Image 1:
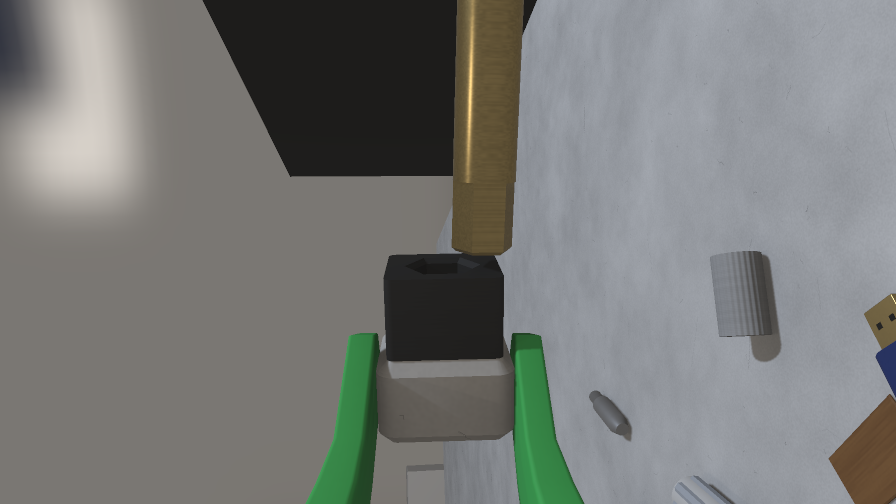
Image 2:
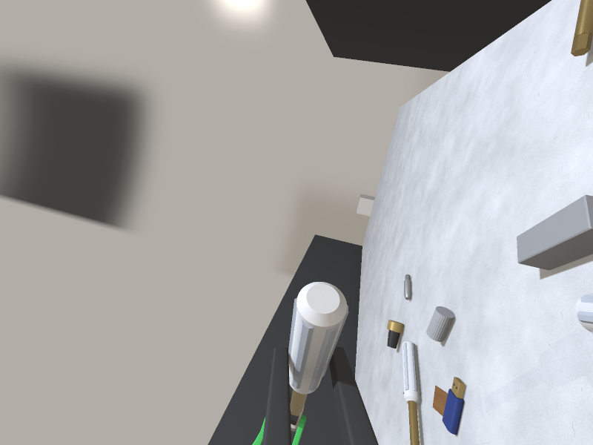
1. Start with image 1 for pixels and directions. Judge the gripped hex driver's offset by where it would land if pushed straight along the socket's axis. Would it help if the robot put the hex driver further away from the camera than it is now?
Yes

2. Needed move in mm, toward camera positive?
-0.9 mm

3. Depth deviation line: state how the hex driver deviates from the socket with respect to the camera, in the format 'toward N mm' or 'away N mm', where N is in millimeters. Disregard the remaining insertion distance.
toward 0.9 mm

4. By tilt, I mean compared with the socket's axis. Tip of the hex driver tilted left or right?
Left

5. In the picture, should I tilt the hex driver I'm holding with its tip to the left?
No

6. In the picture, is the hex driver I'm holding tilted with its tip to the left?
Yes

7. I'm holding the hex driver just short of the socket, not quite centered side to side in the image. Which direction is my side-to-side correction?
Leftward.
